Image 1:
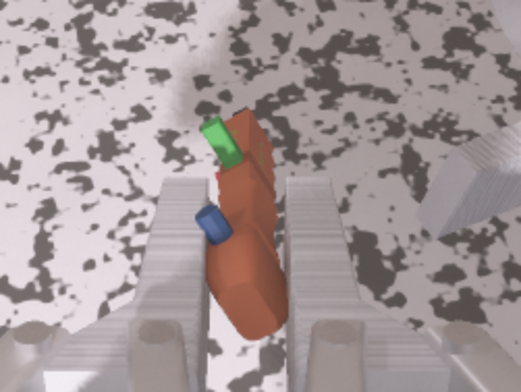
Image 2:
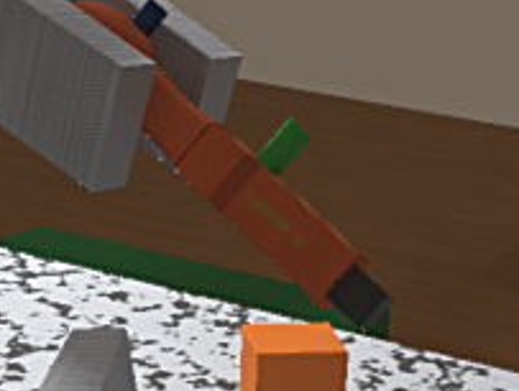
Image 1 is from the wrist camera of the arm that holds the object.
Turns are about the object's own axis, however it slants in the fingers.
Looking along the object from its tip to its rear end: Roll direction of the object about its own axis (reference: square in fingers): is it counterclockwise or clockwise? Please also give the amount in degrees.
clockwise, 30°
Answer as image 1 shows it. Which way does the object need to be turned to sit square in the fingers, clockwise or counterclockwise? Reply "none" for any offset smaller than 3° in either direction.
clockwise
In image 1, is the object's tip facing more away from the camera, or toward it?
away
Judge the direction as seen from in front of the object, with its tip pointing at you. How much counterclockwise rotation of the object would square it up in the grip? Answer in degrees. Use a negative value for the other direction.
30
